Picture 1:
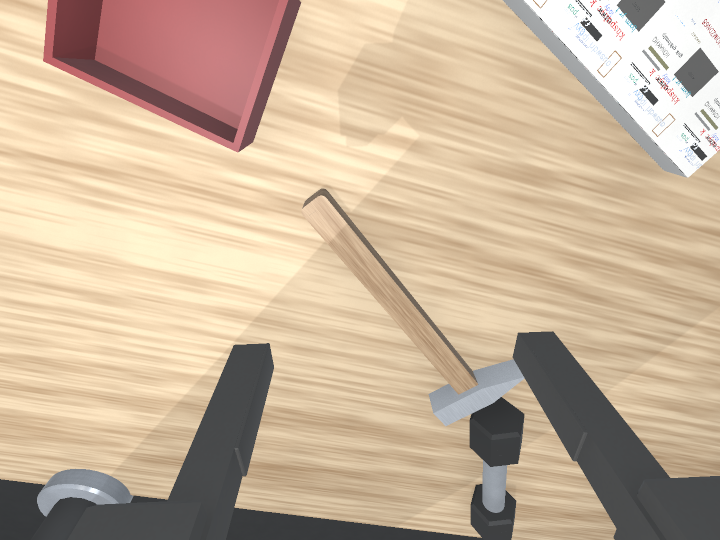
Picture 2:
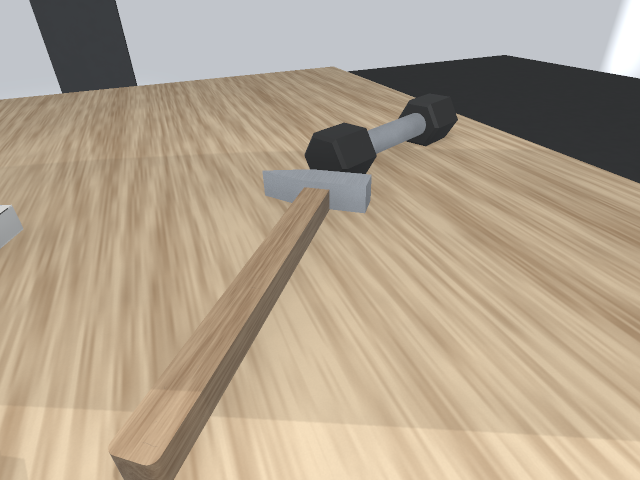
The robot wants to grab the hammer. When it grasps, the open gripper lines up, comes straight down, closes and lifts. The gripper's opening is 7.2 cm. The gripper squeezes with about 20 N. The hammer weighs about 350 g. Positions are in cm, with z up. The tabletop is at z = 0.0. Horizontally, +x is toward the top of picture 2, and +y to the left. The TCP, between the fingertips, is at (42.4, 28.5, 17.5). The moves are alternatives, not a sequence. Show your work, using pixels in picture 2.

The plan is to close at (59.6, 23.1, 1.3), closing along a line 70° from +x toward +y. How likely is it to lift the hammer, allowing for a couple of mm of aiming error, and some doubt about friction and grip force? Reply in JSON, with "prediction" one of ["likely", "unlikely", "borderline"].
Open fingertips: (227, 197) and (311, 210)
Their height above the table: 1.3 cm
Way in: a finger hits the hammer at (309, 207).
Answer: {"prediction": "unlikely"}

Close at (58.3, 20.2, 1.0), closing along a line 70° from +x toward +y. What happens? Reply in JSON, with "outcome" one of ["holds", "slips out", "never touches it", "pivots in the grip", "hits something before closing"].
Open fingertips: (262, 206) and (352, 220)
Their height above the table: 1.0 cm
Way in: clear.
The fingers overlap it by 0.7 cm from their tips.
Width at the pads: 2.1 cm
Once gripped, the pads press on it head-on.
Weight: about 350 g
Center of mass: (318, 199), 2.4 cm horizontally from the middle of where it's gripped
The pads can hold that.
Answer: {"outcome": "holds"}
